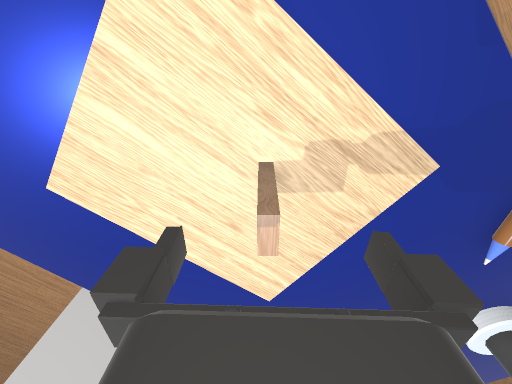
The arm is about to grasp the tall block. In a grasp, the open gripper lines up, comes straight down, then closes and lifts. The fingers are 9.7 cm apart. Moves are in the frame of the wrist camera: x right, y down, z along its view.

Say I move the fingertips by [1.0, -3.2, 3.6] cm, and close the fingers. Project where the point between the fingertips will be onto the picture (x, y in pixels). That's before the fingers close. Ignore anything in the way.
[285, 183]

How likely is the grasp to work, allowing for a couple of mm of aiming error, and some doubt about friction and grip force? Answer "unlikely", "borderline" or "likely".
borderline

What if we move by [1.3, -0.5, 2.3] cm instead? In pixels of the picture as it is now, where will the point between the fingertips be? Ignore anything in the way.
[292, 226]

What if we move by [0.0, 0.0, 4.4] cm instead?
[270, 228]

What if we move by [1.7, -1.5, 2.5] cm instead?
[298, 210]

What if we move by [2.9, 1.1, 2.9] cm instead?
[315, 248]

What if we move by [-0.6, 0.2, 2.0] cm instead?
[263, 237]

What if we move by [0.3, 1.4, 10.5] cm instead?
[269, 232]

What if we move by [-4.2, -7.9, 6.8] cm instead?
[217, 129]

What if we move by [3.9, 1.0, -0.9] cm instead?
[357, 265]
